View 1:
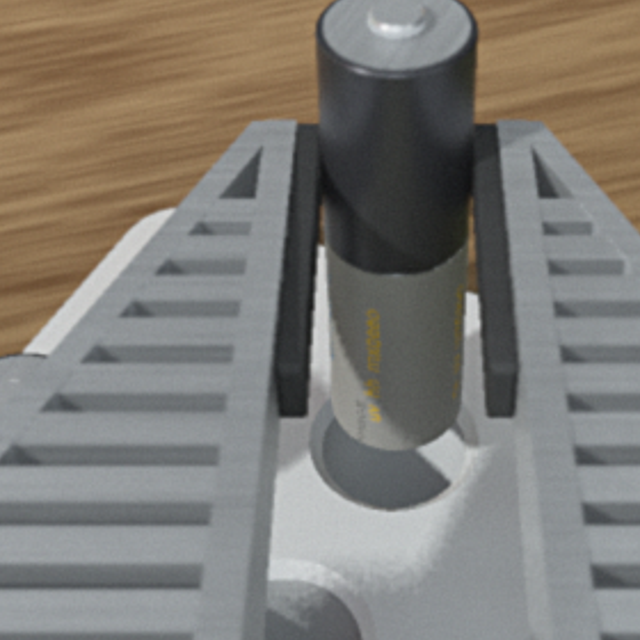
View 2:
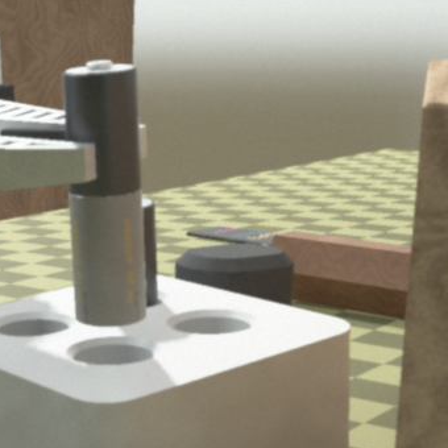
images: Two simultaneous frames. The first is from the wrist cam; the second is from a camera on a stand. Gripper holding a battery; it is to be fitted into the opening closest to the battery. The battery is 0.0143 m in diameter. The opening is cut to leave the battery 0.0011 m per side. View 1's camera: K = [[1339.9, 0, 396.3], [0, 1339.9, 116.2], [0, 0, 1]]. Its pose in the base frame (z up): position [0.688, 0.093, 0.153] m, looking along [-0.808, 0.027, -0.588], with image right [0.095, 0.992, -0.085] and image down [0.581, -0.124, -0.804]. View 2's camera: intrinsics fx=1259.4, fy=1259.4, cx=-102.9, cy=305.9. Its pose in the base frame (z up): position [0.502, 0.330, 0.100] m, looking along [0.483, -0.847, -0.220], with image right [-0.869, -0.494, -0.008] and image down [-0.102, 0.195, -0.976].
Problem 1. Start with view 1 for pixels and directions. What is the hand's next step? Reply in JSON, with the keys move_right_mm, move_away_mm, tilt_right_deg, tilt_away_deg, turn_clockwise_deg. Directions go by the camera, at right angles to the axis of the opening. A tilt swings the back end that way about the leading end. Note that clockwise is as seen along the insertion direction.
{"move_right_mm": -0.3, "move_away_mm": 0.0, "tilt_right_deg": 0, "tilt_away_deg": 0, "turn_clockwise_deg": 0}

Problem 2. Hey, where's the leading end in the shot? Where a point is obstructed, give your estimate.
[396, 399]

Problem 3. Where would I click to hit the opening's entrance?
[393, 439]

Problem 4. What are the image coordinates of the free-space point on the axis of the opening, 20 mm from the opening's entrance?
[393, 317]

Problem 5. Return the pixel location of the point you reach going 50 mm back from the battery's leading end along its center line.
[396, 24]

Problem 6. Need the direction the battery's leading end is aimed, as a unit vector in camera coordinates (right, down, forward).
[0.00, 0.78, 0.62]

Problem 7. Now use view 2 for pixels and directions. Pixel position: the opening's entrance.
[112, 350]

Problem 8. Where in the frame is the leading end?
[110, 318]

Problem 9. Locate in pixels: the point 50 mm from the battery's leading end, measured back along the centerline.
[99, 68]

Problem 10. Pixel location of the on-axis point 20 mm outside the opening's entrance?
[108, 254]

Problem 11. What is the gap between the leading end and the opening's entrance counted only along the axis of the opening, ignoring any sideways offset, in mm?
7 mm

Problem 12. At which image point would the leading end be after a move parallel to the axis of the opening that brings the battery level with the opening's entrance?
[112, 350]

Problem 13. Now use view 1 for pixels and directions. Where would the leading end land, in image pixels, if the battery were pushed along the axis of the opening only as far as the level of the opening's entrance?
[396, 439]
